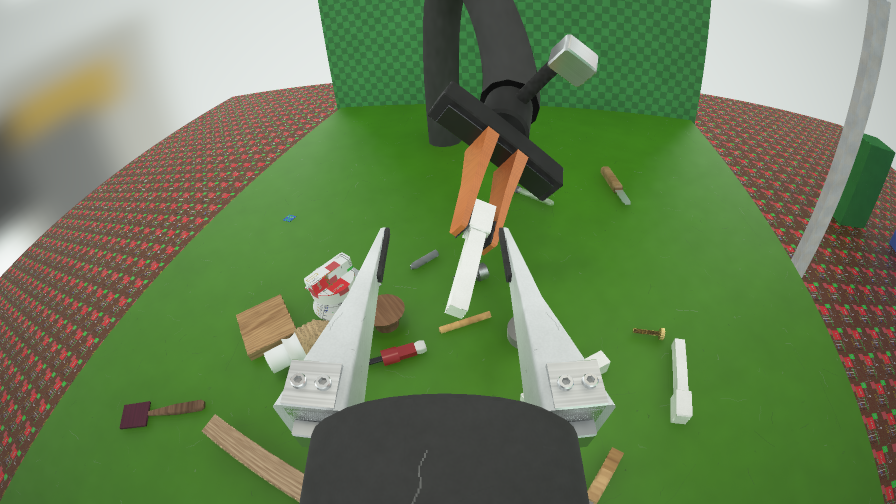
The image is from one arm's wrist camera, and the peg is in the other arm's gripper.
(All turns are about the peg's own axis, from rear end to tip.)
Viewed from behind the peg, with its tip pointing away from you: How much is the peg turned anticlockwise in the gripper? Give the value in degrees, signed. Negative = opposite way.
-16.7
